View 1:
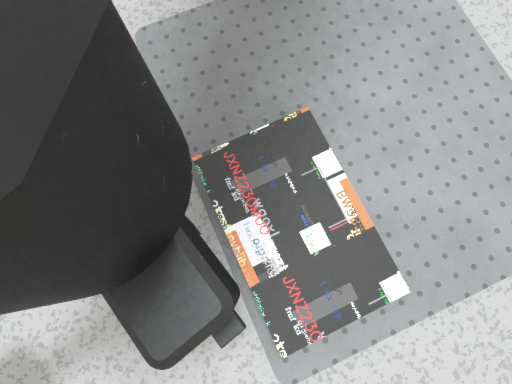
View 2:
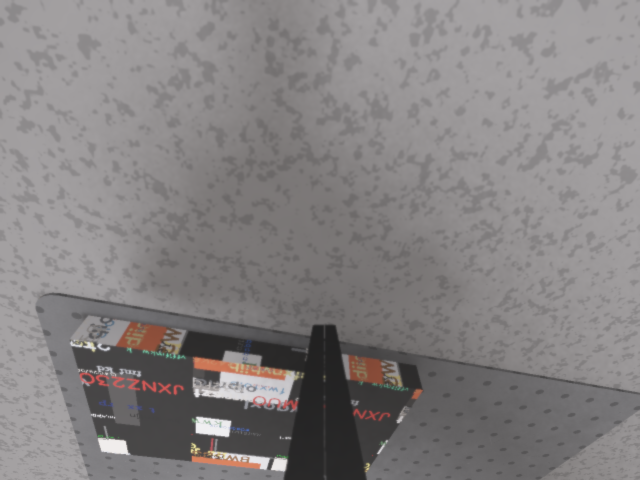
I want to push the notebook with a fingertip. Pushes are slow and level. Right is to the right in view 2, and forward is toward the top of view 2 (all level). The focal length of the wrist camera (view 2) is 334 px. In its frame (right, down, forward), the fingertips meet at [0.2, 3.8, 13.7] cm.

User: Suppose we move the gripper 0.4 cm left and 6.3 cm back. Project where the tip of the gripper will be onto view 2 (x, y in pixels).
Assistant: [316, 414]

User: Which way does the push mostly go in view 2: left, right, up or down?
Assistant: down

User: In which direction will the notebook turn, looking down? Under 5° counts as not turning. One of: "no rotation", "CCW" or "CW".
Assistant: CW

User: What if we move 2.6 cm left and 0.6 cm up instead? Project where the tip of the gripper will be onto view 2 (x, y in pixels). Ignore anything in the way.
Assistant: [260, 343]

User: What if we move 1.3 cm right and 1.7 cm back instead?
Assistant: [353, 357]

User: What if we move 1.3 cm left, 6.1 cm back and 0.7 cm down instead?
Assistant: [299, 399]

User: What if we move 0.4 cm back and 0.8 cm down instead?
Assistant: [324, 324]
